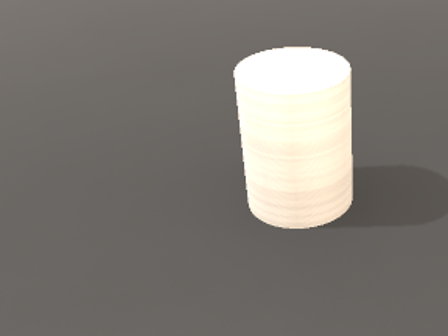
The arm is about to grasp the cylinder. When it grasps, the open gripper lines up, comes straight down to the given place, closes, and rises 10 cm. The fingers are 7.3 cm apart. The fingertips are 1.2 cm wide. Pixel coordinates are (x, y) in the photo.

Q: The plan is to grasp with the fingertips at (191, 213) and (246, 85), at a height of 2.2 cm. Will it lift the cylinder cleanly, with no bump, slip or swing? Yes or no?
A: No
